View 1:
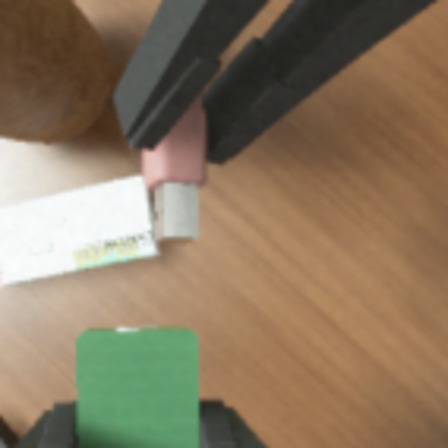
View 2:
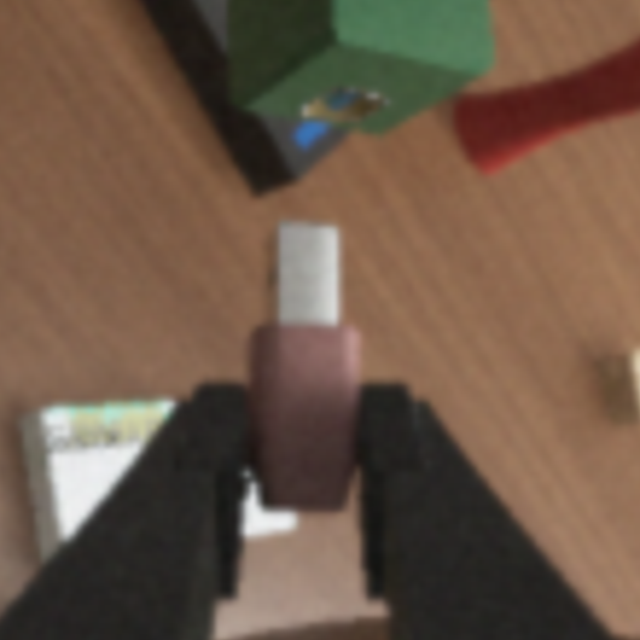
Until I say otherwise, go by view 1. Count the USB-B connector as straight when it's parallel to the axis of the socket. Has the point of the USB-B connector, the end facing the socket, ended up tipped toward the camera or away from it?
Toward the camera
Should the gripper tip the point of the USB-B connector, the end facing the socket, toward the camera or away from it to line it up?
Away from it
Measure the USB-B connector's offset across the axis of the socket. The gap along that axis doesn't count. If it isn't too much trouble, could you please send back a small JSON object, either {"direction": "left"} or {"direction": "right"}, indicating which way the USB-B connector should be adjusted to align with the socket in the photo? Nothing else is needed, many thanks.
{"direction": "left"}
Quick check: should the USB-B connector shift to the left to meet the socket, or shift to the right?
It should shift to the left.
